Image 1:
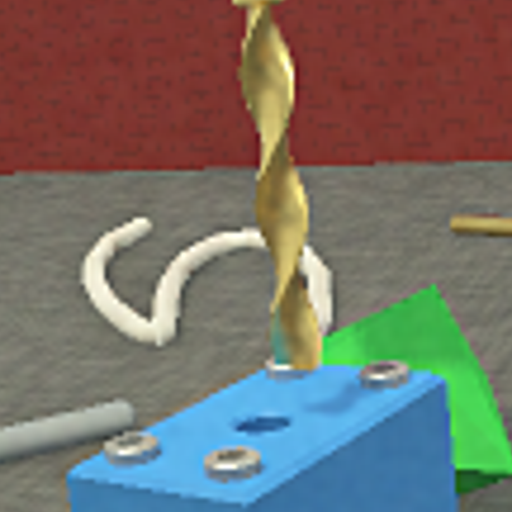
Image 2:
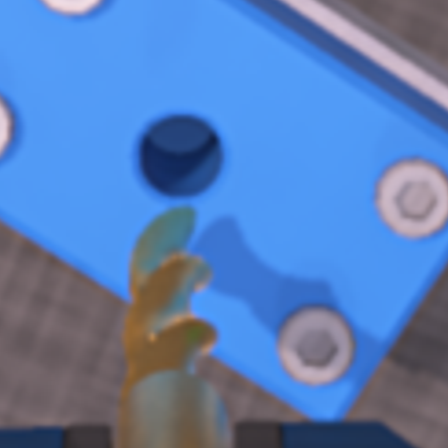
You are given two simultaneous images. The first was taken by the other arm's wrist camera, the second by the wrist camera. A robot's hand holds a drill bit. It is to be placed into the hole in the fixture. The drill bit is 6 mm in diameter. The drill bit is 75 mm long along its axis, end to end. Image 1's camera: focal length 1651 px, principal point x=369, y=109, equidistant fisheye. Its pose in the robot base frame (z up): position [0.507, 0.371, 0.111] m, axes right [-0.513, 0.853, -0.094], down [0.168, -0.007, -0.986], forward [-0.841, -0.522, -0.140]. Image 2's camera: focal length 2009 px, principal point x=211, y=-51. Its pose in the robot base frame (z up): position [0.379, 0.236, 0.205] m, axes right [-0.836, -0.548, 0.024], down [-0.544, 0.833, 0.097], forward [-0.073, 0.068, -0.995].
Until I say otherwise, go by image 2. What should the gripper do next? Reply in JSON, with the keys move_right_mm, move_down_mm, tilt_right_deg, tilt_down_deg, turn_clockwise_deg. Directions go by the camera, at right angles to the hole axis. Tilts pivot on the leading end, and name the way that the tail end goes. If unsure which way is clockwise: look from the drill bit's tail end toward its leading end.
{"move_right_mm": 0.9, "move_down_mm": -4.7, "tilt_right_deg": 0, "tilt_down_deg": 0, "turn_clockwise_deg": 0}
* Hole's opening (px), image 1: x=263, y=421
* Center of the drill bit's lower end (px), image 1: x=297, y=365
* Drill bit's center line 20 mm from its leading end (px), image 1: x=279, y=194
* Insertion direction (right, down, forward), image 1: [0.09, 0.99, 0.14]
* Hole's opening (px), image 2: x=181, y=158
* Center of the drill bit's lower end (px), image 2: x=169, y=238
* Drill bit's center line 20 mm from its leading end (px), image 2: x=170, y=312
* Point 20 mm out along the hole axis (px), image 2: x=183, y=217
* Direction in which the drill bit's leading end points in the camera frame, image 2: [-0.02, -0.10, 0.99]
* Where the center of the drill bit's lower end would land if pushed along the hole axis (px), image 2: x=169, y=218
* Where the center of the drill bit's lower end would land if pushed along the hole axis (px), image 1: x=303, y=420
